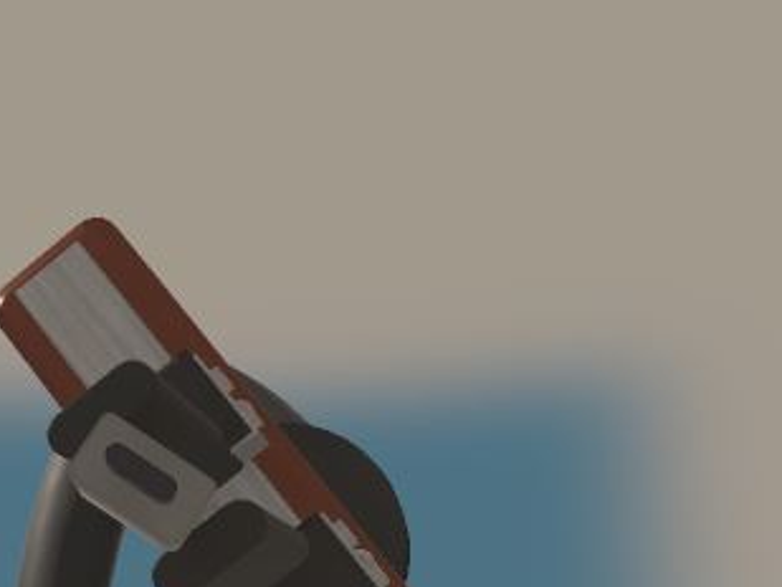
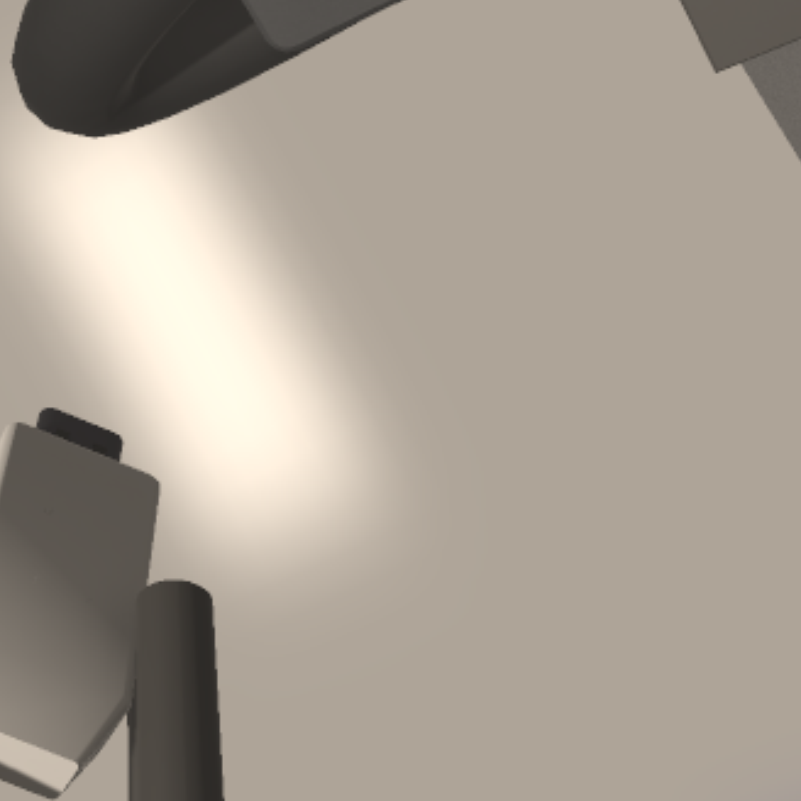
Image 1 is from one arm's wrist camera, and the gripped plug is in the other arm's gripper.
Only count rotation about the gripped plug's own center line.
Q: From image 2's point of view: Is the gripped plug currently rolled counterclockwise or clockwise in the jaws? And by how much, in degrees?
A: 19° clockwise
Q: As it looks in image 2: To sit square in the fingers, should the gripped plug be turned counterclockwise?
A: Yes
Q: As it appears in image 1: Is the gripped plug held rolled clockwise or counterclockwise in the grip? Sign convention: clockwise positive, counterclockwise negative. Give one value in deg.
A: -19
